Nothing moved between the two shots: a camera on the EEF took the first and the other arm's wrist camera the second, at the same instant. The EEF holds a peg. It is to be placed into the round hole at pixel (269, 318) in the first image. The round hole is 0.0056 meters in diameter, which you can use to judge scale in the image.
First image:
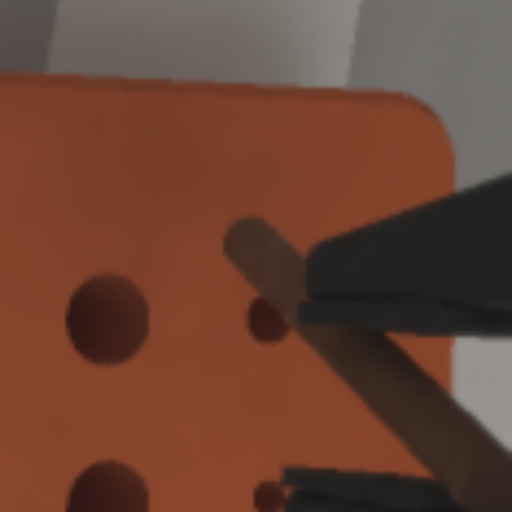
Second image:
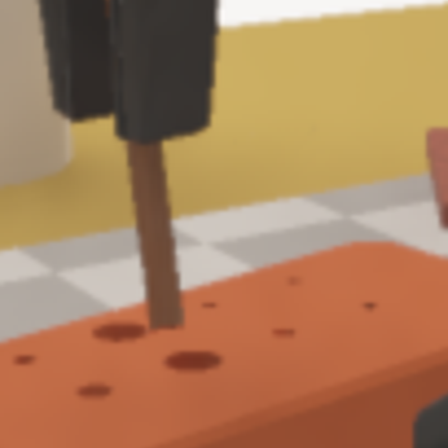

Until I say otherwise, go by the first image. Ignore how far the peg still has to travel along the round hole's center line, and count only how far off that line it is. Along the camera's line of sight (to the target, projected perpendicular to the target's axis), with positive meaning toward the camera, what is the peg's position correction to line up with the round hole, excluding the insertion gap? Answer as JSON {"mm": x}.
{"mm": -8.3}

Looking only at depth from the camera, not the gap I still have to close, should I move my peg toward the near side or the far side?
Toward the far side.

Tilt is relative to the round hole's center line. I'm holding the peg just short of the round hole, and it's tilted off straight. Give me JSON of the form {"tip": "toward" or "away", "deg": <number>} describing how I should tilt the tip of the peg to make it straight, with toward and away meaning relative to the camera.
{"tip": "toward", "deg": 10}

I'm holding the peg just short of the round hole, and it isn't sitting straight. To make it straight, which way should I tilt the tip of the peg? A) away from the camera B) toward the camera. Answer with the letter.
B

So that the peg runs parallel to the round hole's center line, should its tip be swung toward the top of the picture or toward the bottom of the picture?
down

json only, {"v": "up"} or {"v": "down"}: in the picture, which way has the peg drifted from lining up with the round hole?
{"v": "up"}

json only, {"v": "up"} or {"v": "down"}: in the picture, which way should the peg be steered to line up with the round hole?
{"v": "down"}
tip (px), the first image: [248, 241]
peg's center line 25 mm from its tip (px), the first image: [345, 338]
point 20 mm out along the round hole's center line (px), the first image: [378, 320]
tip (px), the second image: [167, 328]
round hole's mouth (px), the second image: [94, 391]
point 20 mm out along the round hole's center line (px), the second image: [87, 259]
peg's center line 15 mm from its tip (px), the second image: [154, 223]
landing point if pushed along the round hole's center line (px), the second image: [169, 390]
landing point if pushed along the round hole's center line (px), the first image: [200, 244]

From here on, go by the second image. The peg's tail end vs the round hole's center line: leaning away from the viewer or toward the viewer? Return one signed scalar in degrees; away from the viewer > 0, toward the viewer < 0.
23

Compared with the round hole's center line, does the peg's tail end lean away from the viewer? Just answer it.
yes
